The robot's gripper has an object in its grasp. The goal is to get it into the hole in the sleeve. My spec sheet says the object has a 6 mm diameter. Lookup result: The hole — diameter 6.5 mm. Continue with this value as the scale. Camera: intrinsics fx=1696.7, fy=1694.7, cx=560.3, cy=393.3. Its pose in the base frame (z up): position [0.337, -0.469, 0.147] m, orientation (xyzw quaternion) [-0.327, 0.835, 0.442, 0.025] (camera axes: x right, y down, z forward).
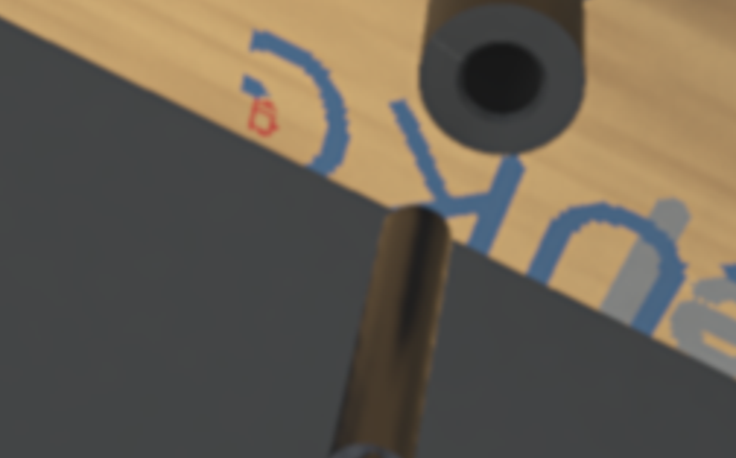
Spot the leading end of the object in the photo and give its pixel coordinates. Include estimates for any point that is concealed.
(417, 231)
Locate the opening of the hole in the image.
(501, 82)
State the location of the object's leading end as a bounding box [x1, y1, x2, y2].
[389, 207, 445, 255]
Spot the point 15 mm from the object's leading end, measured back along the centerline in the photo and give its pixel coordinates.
(397, 330)
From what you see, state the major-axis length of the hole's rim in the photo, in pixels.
80
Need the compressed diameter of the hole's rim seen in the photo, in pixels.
71
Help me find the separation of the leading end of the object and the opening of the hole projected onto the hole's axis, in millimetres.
2
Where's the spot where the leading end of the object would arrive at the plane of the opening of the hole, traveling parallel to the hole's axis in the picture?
(419, 218)
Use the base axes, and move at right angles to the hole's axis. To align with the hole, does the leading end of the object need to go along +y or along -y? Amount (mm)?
14 mm -y
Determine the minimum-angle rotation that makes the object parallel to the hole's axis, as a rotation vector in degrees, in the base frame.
[0, -2, -1]
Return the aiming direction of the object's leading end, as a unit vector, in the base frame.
[0.11, 0.35, -0.93]
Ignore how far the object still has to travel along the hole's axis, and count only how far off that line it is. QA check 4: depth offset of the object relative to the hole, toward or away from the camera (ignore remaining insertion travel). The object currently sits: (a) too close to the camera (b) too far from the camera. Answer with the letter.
b
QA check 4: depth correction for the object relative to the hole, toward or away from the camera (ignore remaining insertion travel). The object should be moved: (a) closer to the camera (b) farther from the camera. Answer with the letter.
a
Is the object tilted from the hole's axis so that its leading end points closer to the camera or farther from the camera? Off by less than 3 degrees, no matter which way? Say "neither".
neither
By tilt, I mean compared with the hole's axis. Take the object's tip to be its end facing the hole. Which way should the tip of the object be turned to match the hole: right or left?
Left
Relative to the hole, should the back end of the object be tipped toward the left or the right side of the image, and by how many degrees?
Toward the right side, 2 degrees
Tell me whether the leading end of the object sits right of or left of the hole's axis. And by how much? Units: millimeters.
6 mm left
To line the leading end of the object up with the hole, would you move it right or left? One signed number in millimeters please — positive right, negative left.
6
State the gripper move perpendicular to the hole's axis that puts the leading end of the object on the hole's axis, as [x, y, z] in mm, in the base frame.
[2.0, -13.9, -4.9]
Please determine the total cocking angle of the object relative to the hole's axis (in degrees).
3
